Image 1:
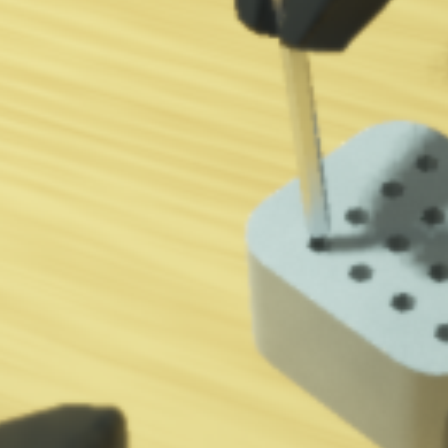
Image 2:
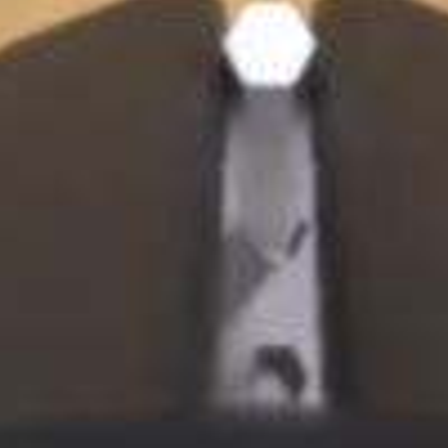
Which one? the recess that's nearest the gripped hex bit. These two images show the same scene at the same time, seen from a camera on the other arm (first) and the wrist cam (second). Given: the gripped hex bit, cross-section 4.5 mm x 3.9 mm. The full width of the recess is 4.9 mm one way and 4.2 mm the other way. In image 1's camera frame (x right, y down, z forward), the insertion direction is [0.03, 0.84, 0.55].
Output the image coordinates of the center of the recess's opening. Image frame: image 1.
[319, 243]
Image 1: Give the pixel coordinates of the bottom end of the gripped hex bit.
[319, 231]
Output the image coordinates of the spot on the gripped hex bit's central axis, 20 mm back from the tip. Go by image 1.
[306, 139]
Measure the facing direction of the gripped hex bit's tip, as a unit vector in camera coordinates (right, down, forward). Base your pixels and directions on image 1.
[0.12, 0.90, 0.42]
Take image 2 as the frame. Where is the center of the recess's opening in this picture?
[275, 229]
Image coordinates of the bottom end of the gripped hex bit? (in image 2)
[268, 220]
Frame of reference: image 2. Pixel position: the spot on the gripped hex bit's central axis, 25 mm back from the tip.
[268, 160]
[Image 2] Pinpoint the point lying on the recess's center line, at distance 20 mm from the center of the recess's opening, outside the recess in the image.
[225, 171]
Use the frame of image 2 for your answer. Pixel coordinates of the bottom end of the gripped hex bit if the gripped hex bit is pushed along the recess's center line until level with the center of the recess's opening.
[276, 229]
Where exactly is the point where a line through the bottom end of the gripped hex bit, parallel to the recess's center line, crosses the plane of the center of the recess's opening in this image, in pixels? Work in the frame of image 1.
[319, 243]
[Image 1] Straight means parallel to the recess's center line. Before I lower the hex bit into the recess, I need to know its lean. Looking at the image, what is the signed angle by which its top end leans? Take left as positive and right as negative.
5°
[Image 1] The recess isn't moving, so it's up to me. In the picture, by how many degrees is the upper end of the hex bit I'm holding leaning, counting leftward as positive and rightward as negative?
5°
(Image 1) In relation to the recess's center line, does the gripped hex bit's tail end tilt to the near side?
No
